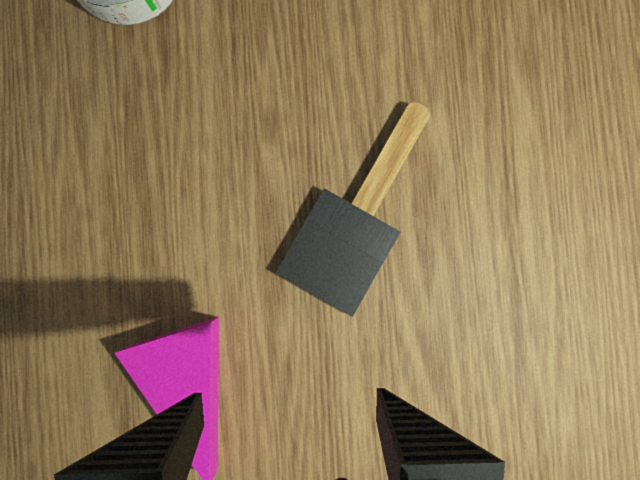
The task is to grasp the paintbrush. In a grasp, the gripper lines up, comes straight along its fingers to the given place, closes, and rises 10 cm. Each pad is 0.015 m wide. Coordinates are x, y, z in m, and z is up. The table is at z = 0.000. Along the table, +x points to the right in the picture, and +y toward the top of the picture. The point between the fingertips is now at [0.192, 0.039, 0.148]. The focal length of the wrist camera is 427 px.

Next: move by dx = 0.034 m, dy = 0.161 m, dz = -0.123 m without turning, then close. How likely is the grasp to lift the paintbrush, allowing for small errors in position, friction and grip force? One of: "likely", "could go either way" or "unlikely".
unlikely

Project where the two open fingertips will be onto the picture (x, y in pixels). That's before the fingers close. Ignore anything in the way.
[299, 111] and [397, 110]
